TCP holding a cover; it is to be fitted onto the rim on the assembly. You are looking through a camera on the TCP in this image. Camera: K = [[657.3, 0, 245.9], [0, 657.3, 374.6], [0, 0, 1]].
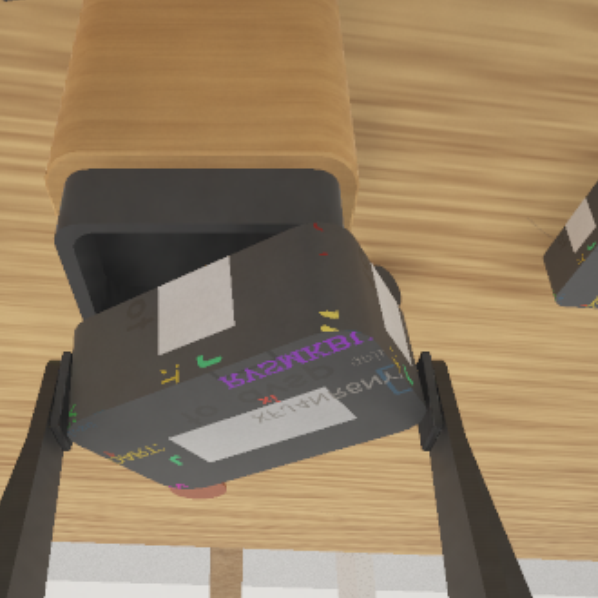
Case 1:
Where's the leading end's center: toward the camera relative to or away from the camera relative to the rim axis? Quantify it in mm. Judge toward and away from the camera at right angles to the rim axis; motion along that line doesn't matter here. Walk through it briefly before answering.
Leading end at (241, 329), rim at (203, 288)
Gap along the axis ≈ 8.8 mm
Pushed straight on, it lands at (241, 296)
Its miss has a component of 6.6 px away from the camera
Scale that way ≈ 2.86 px/mm
Offset = 6.6 / 2.86 = 2.3 mm
Answer: Away, 2.3 mm
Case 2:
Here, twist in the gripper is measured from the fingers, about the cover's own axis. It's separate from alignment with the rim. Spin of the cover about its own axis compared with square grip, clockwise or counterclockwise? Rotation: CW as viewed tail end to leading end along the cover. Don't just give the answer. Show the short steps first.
Across its leading end, its midline runs from (124, 374) to (380, 276)
Square in the fingers, that would run from (94, 339) to (386, 320)
So it's rolled about 29° counterclockwise
Answer: Counterclockwise
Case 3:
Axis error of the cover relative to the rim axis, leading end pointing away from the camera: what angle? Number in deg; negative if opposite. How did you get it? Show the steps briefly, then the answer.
If it were straight, the cover would be seen about 56° from end-on
It's seen about 56° from end-on
Its tail end leans 56 - 56 = 0°
Answer: 0
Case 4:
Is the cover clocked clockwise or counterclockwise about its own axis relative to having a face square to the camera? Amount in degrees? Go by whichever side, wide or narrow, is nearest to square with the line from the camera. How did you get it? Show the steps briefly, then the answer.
Across its leading end, its midline runs from (124, 374) to (380, 276)
Square to the camera, that would run from (95, 342) to (387, 316)
So it's rolled about 27° counterclockwise
Answer: Counterclockwise, 27°
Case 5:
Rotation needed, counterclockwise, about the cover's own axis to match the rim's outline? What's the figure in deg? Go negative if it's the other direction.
-29
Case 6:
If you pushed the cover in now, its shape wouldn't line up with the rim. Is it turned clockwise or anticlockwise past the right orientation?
It's turned anticlockwise past it.
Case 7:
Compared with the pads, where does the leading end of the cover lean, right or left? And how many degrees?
Left, 4°
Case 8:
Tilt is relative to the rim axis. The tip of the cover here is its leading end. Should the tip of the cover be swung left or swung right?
It should be swung right.
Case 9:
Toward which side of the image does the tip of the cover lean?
Left
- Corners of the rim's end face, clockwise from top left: (46, 224), (349, 224), (327, 338), (89, 338)
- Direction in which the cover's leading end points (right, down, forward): [-0.08, -0.86, 0.50]
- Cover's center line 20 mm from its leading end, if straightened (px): (241, 415)
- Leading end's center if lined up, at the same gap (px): (202, 322)
